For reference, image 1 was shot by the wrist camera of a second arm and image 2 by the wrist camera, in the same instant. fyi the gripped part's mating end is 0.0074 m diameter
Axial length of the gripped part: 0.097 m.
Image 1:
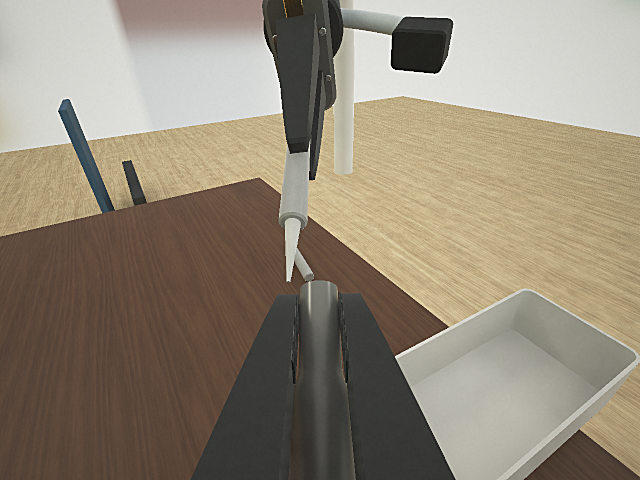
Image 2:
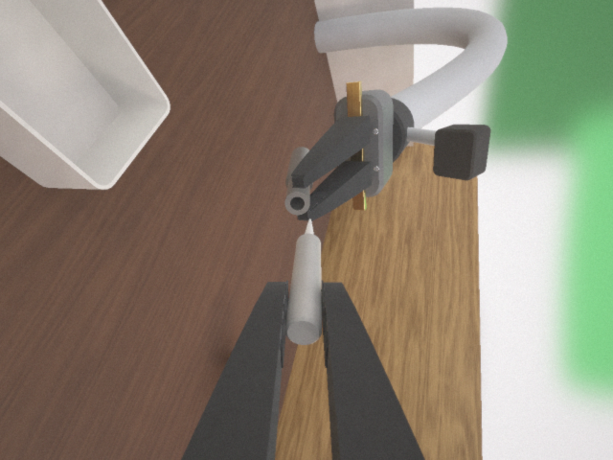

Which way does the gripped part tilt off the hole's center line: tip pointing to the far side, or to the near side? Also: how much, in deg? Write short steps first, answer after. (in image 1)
Tip at (288, 282)
50 mm back along its center line: (294, 194)
If it were straight, that would be at (292, 192)
The difference has a component of 1.8 px to the far side
At about 1.47 px/mm, that's 1.8 / 1.47 = 1.2 mm
Its tail end leans asin(1.2 / 50) = 1° that way, so its tip points to the near side
Answer: 1 degree to the near side
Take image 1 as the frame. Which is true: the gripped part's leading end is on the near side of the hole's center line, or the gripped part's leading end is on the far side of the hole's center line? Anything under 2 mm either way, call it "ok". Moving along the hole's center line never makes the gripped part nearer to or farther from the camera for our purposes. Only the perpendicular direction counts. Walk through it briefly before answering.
Image 1: tip at (288, 282), hole at (318, 289)
Image 2: tip at (310, 220), hole at (297, 203)
Let g be the gap along the axis, d the offset away from image 1's camera, and s the offset to the right in image 1
s ≈ -12.3 mm
In image 1 it looks 3.2 mm out along the axis: 0.88 g - 0.48 d - 0.02 s = 3.2
In image 2 it looks 8.9 mm across the axis (right is positive): -0.96 d - 0.27 s = 8.9
Solving: g = 0.2 mm, d = -5.8 mm
Answer: Near side
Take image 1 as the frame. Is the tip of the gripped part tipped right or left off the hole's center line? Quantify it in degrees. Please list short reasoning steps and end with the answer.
Tip at (288, 282)
50 mm back along its center line: (294, 194)
If it were straight, that would be at (292, 192)
The difference has a component of 2.2 px right
At about 2.04 px/mm, that's 2.2 / 2.04 = 1.1 mm
Its tail end leans asin(1.1 / 50) = 1° that way, so its tip points left
Answer: 1 degree left
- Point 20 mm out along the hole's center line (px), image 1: (318, 250)
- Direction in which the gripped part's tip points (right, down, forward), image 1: [0.00, 0.78, -0.63]
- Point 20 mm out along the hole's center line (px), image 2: (296, 217)
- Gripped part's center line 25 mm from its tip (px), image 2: (308, 238)
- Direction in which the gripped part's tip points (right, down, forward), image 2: [0.04, -0.44, 0.90]
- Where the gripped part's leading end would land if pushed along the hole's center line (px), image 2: (310, 219)
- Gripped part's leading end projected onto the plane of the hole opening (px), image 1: (288, 282)
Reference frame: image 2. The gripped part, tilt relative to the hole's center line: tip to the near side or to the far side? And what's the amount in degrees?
1 degree to the far side
